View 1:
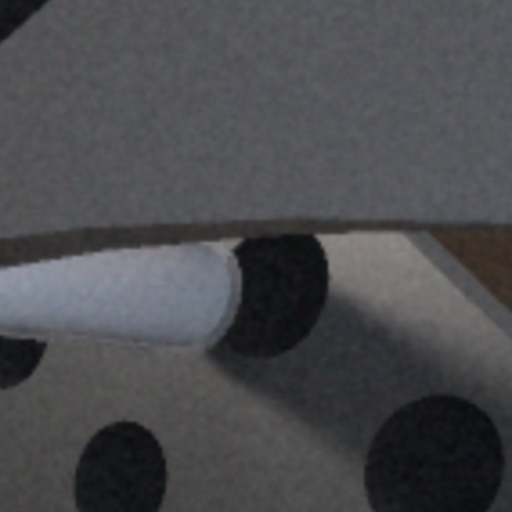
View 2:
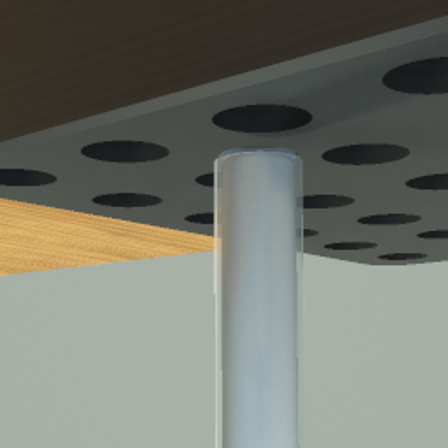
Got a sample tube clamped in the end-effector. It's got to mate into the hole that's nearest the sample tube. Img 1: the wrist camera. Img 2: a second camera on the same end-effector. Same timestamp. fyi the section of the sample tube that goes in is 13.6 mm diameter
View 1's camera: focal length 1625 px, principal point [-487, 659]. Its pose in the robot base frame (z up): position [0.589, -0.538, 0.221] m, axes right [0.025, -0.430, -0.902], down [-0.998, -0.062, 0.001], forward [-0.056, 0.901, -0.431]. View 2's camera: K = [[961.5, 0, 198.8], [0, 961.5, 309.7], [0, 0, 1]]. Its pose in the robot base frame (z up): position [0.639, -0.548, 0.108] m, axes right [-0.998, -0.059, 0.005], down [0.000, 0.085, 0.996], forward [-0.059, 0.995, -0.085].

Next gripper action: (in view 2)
Move the sample tube 0.6 mm right and 6.4 mm to the near side. Then push it straight in.
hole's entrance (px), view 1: [269, 290]
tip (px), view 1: [197, 296]
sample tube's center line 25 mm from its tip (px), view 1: [29, 273]
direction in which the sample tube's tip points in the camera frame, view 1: [0.90, 0.00, 0.43]
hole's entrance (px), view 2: [262, 119]
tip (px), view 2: [258, 155]
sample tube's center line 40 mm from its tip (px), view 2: [260, 414]
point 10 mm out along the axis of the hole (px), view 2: [262, 185]
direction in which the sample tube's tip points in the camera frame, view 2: [0.00, -1.00, 0.09]
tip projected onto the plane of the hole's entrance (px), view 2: [258, 130]
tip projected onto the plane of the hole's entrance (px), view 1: [222, 300]
